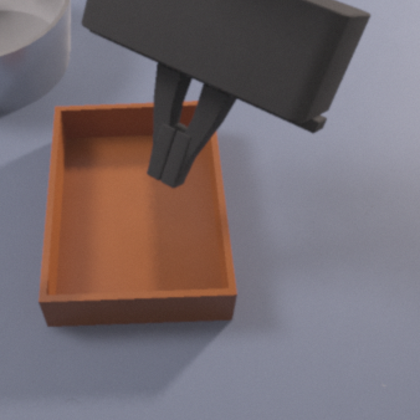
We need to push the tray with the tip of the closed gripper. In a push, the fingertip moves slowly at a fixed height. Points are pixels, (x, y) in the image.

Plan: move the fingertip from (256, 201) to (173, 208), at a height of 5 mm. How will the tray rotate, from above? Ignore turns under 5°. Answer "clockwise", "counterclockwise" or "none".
none
